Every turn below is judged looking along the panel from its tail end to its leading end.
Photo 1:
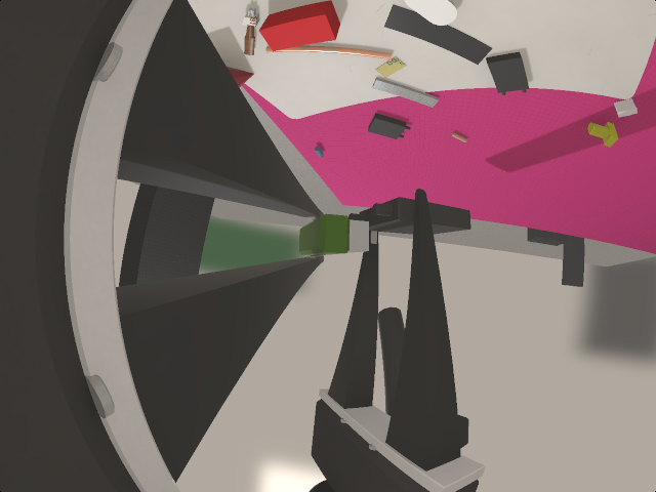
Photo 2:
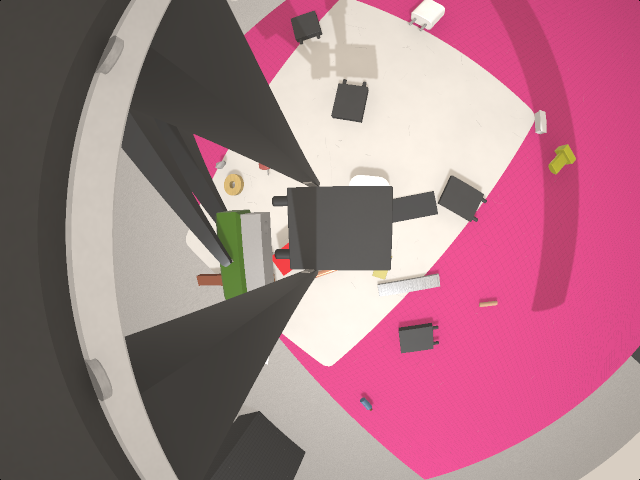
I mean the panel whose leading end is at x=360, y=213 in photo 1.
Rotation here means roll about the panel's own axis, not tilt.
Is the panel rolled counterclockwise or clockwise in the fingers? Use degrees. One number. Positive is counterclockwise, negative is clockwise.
9
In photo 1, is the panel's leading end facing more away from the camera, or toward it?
Toward
